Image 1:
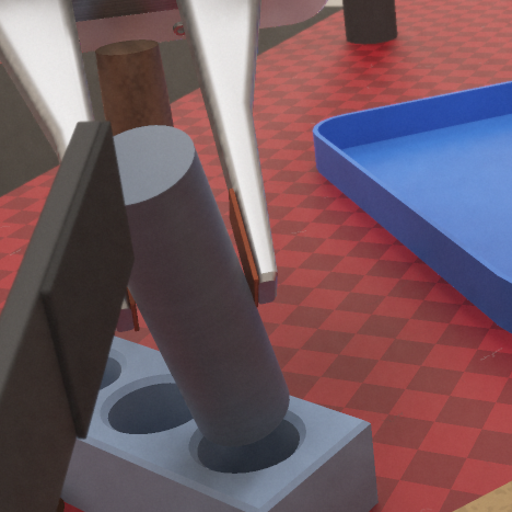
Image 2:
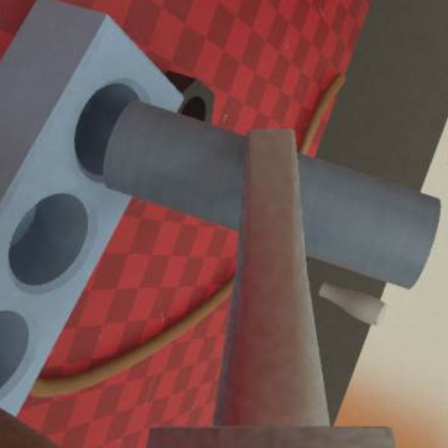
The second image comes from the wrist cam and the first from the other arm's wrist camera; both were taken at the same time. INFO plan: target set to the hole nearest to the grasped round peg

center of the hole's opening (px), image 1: [247, 437]
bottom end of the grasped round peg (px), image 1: [242, 405]
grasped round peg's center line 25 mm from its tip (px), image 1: [216, 346]
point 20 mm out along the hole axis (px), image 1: [238, 372]
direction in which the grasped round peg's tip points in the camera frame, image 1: [0.18, 0.72, 0.67]
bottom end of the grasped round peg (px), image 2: [124, 144]
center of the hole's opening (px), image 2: [115, 131]
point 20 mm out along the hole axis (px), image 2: [170, 152]
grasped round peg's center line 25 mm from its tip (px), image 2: [209, 172]
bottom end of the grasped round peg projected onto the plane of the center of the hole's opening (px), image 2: [105, 137]
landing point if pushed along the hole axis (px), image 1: [246, 428]

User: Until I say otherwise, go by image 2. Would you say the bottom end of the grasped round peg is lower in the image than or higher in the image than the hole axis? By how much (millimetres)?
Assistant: lower, 2.6 mm

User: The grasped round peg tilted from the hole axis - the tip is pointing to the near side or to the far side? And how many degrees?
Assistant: near side, 21 degrees

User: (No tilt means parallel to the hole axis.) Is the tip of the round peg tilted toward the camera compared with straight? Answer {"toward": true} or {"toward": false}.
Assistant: {"toward": true}

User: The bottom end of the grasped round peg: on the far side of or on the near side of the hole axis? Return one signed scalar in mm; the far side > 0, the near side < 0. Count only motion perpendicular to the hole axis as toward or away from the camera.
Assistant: -3.4

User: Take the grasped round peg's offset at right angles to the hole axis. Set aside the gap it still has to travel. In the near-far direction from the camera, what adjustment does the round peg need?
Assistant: Move it farther from the camera.
